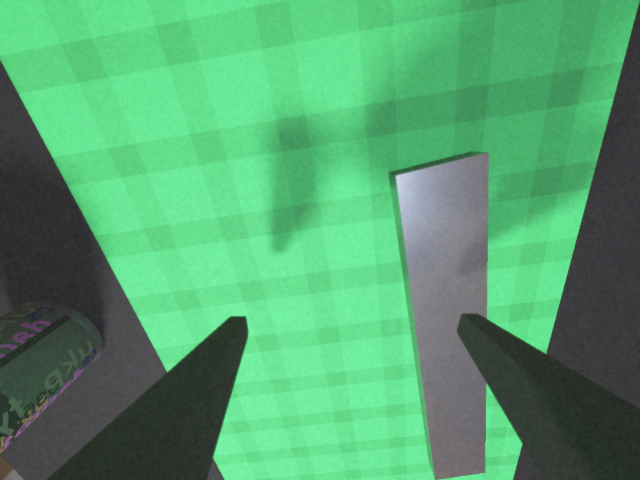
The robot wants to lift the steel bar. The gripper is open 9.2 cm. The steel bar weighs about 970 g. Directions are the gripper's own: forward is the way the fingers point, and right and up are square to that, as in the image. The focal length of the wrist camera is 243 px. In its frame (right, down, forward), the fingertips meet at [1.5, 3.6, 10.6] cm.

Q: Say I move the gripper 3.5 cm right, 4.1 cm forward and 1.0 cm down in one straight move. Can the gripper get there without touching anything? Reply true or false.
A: false

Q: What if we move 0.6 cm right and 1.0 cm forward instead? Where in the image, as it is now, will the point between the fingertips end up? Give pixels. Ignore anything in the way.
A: [362, 308]

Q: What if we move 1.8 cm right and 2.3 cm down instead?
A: [389, 362]

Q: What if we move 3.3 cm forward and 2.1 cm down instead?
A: [344, 313]

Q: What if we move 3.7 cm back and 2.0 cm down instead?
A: [366, 453]

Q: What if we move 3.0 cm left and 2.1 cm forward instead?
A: [289, 295]

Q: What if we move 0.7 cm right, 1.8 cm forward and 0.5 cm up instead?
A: [362, 289]
